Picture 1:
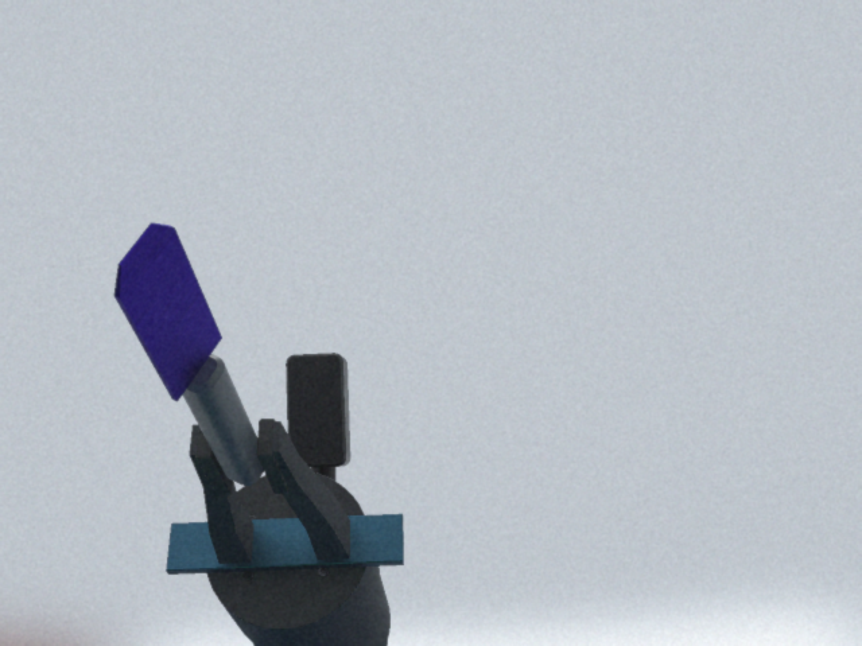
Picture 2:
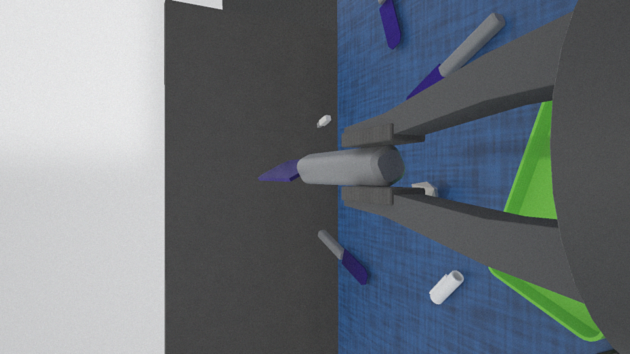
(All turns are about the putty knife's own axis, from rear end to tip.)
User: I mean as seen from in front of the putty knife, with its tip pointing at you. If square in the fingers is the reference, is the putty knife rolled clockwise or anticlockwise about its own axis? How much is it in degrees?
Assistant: clockwise, 28 deg
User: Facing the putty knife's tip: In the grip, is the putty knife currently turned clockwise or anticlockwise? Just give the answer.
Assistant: clockwise
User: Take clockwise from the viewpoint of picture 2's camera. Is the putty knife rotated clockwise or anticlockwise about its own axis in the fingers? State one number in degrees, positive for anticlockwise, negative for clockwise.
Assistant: 28
